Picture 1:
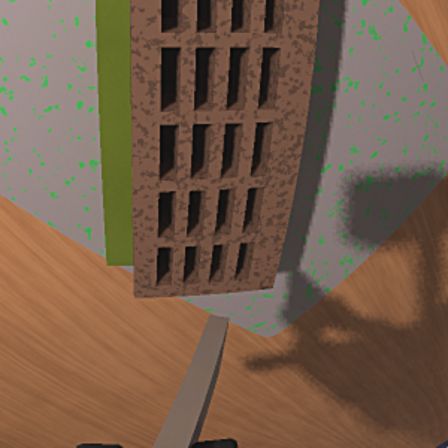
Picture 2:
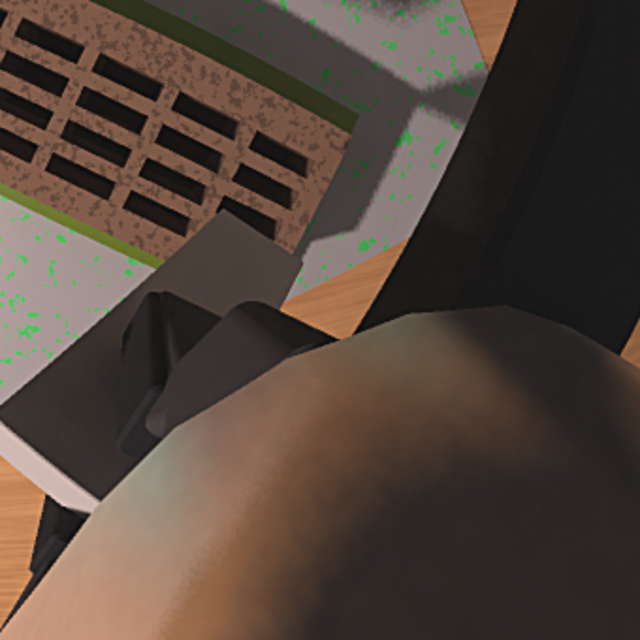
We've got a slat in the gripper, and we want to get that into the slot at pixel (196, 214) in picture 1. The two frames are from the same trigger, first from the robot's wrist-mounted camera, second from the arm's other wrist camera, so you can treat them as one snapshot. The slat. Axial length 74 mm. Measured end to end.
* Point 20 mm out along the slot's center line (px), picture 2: (179, 192)
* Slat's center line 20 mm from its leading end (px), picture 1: (202, 380)
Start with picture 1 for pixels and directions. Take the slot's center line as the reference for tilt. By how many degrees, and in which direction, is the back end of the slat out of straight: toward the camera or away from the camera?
26°, toward the camera
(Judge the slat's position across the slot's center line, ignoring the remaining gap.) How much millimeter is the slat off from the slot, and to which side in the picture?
3.6 mm to the left
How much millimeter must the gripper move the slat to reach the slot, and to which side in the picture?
3.6 mm to the right
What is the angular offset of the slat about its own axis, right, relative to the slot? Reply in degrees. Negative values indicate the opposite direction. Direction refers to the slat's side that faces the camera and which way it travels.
2
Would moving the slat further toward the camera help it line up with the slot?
Yes
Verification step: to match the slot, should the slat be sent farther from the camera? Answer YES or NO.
NO
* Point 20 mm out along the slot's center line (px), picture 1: (204, 248)
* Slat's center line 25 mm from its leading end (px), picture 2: (217, 297)
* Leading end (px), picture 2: (257, 245)
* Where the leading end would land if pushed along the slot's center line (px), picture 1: (194, 248)
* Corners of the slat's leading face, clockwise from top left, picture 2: (223, 208), (304, 262), (289, 282), (211, 229)
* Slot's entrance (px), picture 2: (174, 181)
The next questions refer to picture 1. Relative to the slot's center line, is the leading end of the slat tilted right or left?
Right
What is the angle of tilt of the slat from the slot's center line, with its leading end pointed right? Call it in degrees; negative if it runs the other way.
14
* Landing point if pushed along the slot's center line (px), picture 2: (223, 204)
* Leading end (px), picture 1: (214, 344)
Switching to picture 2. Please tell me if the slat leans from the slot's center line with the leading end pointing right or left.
Right
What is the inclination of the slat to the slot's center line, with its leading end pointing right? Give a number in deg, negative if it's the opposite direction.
28
